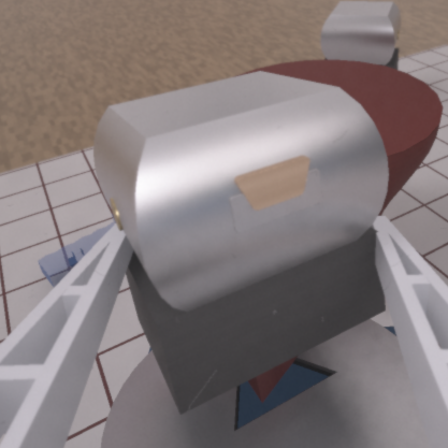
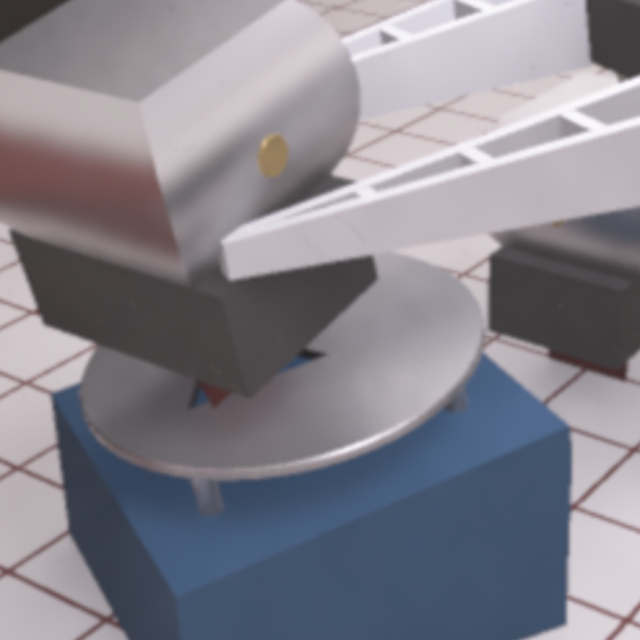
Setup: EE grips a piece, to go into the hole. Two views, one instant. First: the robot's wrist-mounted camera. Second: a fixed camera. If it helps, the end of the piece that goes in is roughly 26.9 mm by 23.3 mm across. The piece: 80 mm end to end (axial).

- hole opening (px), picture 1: (270, 377)
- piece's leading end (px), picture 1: (265, 362)
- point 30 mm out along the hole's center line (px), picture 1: (262, 290)
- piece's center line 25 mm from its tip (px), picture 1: (252, 289)
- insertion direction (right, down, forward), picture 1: [0.06, 0.93, 0.37]
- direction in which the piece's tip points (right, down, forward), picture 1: [0.14, 0.94, 0.31]
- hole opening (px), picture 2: (242, 362)
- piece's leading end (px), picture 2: (227, 364)
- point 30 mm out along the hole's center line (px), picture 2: (214, 241)
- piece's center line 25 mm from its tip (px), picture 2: (200, 269)
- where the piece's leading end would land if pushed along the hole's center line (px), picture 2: (229, 371)
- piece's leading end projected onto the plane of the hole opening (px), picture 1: (266, 367)
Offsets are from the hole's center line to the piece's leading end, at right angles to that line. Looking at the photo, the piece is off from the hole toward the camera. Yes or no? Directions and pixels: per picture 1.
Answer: No
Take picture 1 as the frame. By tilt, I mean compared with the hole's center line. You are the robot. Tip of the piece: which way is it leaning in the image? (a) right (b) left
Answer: a
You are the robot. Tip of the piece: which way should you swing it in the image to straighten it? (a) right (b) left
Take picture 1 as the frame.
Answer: b
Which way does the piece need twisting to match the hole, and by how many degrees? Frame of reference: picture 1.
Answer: Clockwise, 26.5°
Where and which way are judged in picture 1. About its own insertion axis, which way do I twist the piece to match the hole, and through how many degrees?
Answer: Clockwise, through 26.5 degrees.
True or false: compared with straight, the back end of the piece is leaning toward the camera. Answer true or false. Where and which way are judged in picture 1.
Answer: false
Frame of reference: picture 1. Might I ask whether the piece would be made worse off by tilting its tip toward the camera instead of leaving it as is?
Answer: Yes
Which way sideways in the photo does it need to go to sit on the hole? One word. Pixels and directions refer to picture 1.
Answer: right
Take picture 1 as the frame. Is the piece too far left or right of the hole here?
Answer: left
